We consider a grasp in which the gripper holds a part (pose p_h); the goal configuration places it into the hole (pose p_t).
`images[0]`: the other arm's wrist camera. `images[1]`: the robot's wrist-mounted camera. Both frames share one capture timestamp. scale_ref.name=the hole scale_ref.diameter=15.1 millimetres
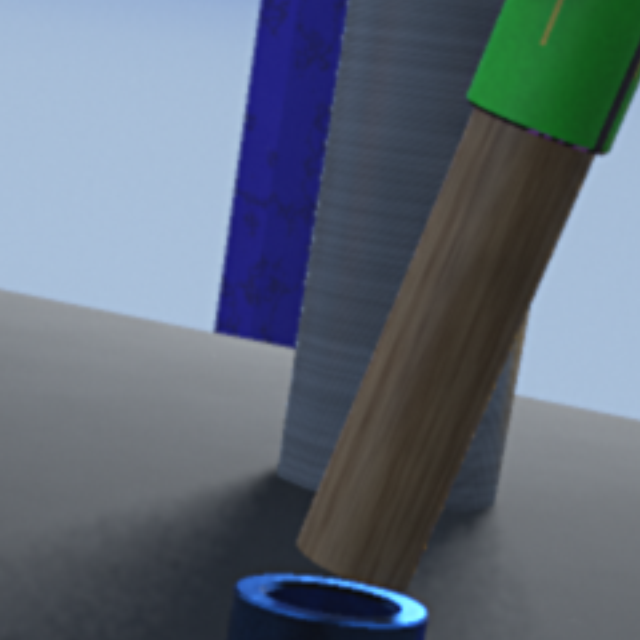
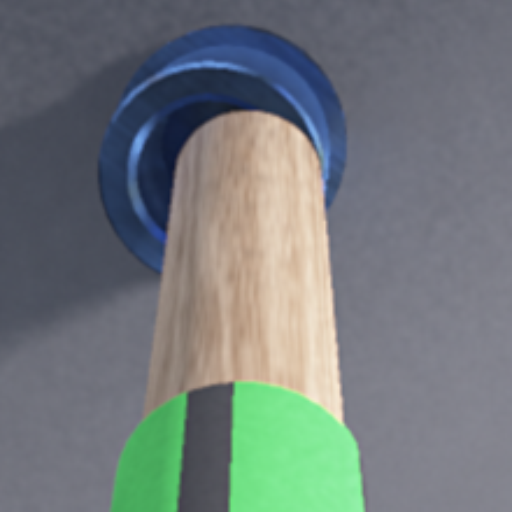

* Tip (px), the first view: (353, 563)
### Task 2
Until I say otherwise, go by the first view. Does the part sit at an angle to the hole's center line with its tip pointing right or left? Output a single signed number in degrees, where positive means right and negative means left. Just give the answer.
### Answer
-13.1
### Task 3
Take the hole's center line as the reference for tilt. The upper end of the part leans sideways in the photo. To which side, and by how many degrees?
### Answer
Right, 13.1°
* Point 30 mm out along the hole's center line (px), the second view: (176, 237)
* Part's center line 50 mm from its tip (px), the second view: (242, 468)
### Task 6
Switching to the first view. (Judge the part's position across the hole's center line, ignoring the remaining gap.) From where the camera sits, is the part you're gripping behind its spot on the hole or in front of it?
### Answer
Behind
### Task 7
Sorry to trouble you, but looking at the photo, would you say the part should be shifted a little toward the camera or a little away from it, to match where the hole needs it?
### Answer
toward
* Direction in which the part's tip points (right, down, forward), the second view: [-0.05, -0.46, 0.88]
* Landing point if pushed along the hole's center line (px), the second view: (251, 174)
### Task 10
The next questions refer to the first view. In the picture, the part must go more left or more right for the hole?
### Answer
More left
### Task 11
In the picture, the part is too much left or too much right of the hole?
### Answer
Too much right
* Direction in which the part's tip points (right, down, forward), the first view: [-0.33, 0.86, 0.39]
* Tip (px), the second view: (248, 180)
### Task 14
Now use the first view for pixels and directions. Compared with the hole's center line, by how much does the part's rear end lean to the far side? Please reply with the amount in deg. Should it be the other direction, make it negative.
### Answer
-4.8
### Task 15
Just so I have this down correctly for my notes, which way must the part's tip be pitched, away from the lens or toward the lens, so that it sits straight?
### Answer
Toward
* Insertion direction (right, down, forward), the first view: [-0.12, 0.95, 0.30]
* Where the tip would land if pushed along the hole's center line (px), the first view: (347, 594)
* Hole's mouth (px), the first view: (331, 598)
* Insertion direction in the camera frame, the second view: [0.00, -0.24, 0.97]
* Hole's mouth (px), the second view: (211, 177)
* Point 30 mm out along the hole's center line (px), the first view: (373, 336)
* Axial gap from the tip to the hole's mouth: 3.7 mm
